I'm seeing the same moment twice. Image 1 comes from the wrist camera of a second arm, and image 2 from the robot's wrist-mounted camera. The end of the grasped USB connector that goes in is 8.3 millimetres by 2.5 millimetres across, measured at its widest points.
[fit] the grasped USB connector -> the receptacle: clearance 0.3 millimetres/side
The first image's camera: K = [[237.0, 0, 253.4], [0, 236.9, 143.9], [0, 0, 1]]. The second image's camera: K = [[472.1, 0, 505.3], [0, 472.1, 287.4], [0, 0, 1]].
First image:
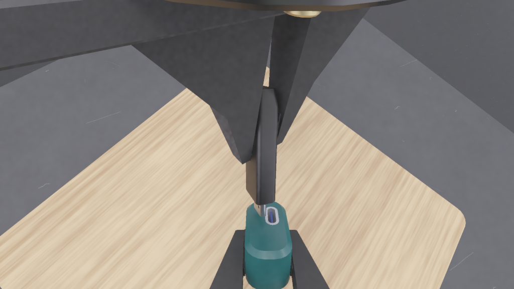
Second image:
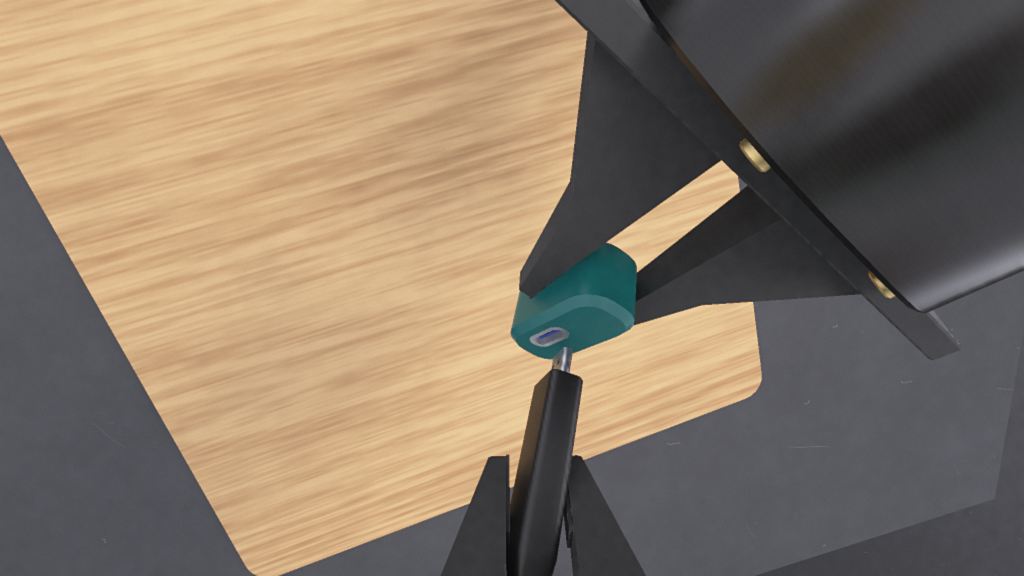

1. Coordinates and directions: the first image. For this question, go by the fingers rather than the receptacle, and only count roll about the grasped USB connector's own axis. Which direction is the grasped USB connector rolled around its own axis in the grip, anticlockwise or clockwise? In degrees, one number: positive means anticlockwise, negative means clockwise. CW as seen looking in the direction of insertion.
-16

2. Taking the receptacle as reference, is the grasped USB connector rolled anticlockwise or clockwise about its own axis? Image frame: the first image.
Anticlockwise

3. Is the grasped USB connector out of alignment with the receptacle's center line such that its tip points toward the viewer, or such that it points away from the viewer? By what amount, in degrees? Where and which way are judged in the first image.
Toward, 3°

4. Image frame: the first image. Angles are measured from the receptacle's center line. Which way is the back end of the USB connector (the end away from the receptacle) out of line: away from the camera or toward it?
Away from the camera

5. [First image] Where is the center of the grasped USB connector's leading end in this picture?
(259, 211)

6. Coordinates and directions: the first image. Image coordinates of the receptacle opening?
(271, 215)

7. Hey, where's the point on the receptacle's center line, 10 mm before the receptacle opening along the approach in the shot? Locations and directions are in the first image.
(272, 193)

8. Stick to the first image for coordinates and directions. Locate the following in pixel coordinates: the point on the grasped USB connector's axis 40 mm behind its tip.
(260, 109)

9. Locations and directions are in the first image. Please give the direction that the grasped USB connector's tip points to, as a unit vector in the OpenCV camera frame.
[0.00, 0.95, 0.33]

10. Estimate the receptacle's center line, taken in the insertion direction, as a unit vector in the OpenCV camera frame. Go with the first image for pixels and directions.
[0.00, 0.93, 0.37]

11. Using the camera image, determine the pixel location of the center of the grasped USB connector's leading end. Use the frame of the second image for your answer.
(563, 353)

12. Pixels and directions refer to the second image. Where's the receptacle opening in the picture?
(548, 337)

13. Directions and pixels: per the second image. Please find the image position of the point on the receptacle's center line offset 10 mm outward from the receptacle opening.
(542, 377)

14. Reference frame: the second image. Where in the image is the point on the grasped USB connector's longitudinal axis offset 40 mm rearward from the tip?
(528, 548)

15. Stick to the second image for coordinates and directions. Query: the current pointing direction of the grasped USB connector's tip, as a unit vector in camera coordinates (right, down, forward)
[0.22, -0.82, 0.53]

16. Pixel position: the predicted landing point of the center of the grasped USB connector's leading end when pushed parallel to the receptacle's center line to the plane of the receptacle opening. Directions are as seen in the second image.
(564, 345)

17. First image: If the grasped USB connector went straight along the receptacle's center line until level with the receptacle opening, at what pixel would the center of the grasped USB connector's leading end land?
(259, 215)

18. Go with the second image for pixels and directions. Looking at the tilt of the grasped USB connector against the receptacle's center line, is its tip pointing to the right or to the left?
Right

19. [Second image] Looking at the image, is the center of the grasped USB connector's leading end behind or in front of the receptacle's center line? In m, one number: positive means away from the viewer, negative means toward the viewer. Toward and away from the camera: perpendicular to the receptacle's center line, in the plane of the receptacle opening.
0.0028

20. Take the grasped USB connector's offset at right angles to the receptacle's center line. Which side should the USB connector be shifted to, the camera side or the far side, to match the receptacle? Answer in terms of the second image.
The camera side, 2.8 mm.
